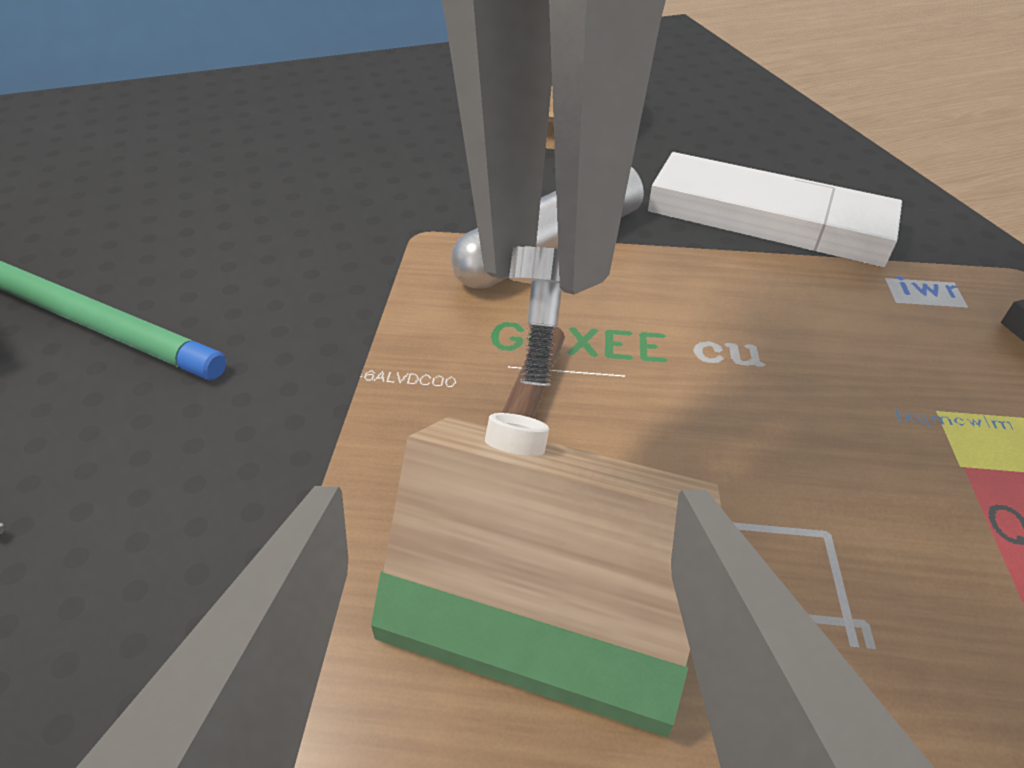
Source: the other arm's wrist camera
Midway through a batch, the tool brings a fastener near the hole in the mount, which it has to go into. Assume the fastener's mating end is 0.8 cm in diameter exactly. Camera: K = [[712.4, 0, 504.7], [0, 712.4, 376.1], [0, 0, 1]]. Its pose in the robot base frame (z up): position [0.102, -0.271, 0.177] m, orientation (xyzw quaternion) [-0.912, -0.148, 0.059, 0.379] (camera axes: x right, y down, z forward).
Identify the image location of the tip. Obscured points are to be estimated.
(535, 384)
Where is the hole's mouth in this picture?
(519, 421)
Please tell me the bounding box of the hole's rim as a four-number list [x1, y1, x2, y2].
[502, 416, 536, 426]
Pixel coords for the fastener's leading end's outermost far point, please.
(535, 383)
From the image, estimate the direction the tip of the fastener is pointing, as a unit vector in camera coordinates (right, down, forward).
[-0.12, 0.99, 0.05]
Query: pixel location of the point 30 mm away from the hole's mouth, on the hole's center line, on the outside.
(543, 305)
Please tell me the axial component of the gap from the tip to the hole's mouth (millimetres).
10 mm
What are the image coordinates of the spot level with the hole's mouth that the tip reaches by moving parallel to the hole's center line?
(526, 423)
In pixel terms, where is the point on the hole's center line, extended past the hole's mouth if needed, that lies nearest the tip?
(527, 381)
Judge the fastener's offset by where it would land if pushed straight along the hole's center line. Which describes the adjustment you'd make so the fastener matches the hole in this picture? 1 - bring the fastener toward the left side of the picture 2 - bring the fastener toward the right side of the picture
1
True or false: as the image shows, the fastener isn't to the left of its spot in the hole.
True
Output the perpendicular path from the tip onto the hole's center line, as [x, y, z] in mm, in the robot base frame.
[-2.1, 0.4, -0.3]
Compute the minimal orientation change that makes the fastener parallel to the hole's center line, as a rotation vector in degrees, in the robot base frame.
[5, 5, -3]
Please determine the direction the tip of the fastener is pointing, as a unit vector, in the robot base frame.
[0.10, -0.67, -0.74]
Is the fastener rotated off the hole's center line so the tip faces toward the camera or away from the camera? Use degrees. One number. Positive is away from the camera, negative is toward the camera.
-6
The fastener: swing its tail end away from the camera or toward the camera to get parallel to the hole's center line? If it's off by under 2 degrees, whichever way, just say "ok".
toward
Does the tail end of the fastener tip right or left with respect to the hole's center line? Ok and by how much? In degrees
left, 5 degrees
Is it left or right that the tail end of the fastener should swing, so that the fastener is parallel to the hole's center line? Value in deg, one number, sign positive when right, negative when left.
5
